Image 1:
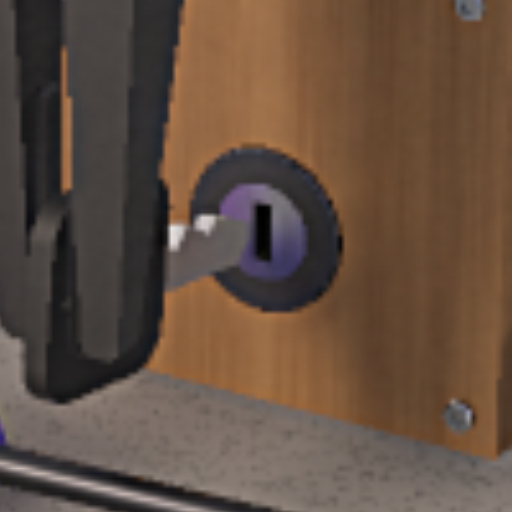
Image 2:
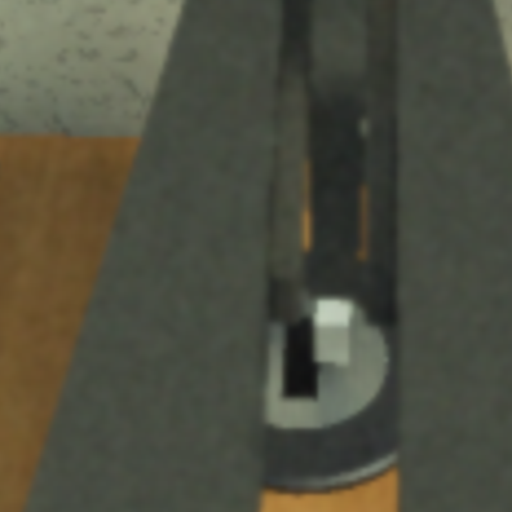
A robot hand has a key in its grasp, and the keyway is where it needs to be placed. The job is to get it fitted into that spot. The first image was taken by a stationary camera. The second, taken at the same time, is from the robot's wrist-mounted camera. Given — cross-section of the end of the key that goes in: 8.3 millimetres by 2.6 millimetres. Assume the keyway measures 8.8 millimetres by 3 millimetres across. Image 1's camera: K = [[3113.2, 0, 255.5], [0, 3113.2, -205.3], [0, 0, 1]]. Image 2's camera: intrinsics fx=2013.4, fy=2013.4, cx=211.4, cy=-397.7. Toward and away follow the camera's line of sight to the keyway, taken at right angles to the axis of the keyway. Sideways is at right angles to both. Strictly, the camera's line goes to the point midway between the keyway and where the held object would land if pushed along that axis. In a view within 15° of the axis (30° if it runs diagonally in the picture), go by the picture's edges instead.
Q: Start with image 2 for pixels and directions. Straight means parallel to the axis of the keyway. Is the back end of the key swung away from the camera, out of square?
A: No
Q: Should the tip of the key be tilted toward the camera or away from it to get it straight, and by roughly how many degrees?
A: Toward the camera, 6.9°
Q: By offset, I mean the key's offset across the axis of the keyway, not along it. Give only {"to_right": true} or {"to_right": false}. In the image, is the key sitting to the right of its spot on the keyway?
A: {"to_right": true}
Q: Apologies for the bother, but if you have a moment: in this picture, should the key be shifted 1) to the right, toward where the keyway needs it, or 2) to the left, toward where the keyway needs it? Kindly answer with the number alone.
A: 2
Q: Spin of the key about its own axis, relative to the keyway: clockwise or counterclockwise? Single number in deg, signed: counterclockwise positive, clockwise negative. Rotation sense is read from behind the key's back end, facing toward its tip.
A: 0.0
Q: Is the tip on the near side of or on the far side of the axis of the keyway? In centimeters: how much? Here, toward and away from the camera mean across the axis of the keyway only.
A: near side, 0.04 cm
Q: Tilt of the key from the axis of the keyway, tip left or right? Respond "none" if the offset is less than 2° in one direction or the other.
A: none
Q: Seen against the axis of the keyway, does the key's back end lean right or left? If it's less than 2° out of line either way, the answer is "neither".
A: neither
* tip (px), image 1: (241, 229)
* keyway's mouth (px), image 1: (261, 231)
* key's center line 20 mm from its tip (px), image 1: (164, 259)
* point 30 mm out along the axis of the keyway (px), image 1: (149, 304)
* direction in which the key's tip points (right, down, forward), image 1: [0.52, -0.09, 0.85]
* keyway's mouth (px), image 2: (301, 357)
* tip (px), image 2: (332, 349)
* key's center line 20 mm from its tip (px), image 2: (335, 195)
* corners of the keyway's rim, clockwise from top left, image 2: (285, 315), (320, 316), (317, 401), (280, 399)
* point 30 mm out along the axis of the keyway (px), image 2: (294, 83)
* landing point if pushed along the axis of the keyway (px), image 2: (332, 360)
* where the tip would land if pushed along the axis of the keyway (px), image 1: (245, 226)
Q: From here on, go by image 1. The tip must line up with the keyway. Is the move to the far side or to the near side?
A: near side
